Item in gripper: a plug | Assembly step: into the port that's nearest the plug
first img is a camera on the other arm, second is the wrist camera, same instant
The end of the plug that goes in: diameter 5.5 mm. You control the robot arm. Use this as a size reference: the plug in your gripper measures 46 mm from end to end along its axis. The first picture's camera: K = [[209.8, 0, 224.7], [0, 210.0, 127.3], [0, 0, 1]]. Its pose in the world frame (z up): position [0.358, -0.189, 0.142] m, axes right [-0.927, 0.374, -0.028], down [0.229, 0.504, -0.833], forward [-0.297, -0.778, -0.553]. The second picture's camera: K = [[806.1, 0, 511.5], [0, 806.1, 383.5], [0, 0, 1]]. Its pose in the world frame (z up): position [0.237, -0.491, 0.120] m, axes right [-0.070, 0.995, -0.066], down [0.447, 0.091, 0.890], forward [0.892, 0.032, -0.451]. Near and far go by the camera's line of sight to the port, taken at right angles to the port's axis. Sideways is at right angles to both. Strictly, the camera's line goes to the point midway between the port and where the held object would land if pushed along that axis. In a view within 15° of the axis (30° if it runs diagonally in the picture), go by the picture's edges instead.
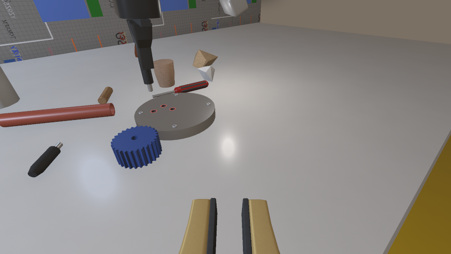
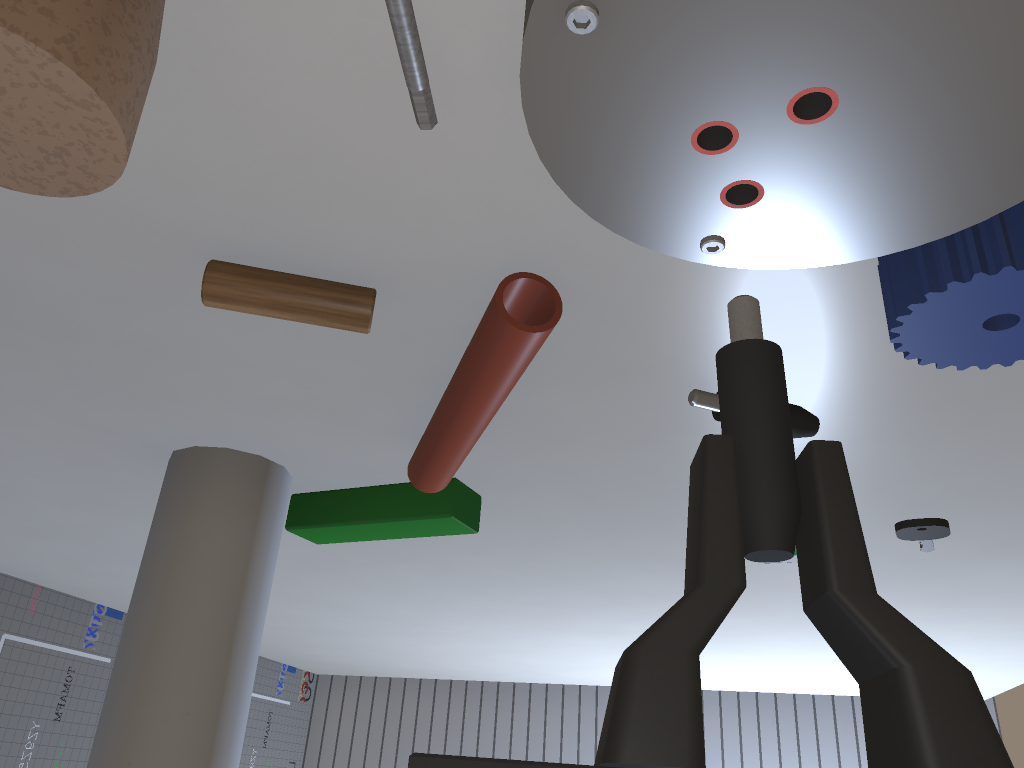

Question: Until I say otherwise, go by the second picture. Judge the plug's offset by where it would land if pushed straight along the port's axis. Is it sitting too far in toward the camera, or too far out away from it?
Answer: Too far in toward the camera
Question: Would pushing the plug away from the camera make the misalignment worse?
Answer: No
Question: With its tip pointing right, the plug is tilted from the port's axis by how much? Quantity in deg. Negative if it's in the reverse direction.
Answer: -1.3
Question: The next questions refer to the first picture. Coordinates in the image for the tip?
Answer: (150, 91)
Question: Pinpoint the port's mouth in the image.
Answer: (153, 111)
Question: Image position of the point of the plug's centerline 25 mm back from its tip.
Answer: (146, 71)
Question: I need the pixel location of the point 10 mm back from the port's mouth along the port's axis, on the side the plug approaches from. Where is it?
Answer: (152, 104)
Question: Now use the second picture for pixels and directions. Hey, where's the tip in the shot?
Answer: (742, 300)
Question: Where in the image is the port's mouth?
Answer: (741, 194)
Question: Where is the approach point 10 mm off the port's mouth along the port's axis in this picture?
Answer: (745, 235)
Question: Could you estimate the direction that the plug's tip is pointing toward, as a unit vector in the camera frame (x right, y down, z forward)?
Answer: [0.04, -0.89, 0.45]
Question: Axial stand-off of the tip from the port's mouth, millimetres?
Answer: 26.4 mm
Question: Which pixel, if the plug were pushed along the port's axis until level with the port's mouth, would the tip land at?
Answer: (734, 184)
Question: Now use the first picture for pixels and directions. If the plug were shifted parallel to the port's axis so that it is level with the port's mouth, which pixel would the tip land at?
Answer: (155, 110)
